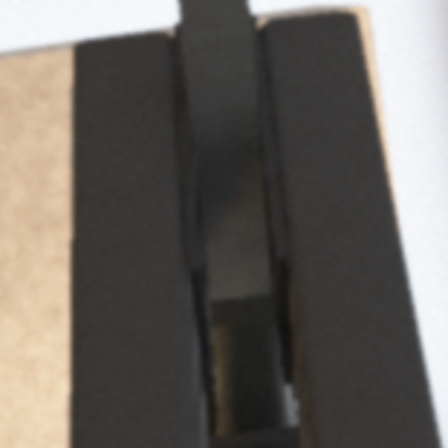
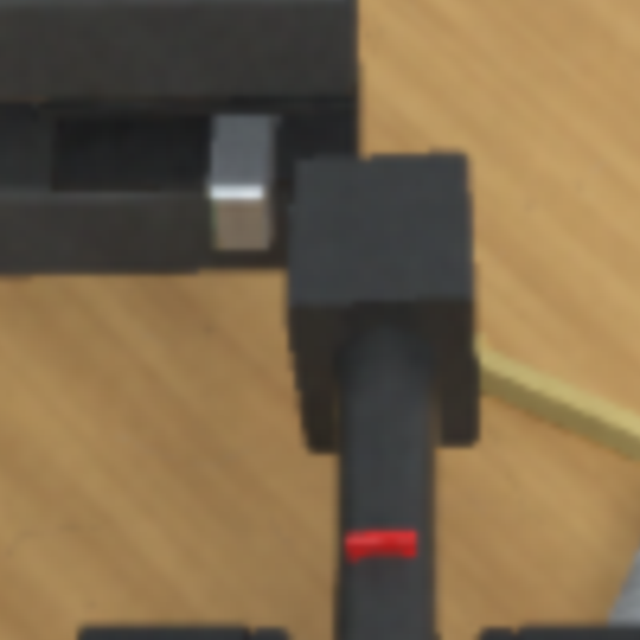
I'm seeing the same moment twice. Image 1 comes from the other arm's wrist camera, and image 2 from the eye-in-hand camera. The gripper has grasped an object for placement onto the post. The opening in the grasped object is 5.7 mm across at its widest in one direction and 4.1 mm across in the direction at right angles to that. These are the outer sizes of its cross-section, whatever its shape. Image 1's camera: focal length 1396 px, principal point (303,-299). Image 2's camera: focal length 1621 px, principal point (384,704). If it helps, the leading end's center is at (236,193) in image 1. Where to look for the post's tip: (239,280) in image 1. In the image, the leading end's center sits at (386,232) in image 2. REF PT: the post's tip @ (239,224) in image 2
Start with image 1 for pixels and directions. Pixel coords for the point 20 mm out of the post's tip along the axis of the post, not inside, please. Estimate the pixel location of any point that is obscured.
(249,390)
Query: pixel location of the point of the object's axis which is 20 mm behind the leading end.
(246,303)
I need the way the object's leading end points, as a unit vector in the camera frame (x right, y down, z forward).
[-0.02, -0.80, -0.59]
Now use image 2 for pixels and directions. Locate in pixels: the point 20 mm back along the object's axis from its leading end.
(386,452)
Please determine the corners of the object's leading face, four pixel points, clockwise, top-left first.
(289,156), (470,146), (474,301), (311,310)
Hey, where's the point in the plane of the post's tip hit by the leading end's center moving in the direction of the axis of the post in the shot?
(386,218)
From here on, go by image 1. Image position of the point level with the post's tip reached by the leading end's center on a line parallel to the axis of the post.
(235,185)
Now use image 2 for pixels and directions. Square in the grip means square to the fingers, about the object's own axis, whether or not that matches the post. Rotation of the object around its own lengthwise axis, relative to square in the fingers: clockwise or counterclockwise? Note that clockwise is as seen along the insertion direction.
counterclockwise
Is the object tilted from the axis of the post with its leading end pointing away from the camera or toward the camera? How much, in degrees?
0°
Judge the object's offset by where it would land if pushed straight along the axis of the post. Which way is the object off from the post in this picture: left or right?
right
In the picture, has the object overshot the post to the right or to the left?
It has overshot to the right.
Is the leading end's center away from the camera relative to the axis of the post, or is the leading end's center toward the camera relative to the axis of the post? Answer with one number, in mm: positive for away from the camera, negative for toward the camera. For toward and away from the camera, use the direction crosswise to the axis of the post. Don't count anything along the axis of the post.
-1.1
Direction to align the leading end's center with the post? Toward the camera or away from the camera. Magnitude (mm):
away, 1.1 mm
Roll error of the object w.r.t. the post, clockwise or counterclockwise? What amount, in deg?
counterclockwise, 4°
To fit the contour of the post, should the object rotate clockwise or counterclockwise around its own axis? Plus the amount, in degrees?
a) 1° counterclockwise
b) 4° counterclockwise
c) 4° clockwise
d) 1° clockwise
c
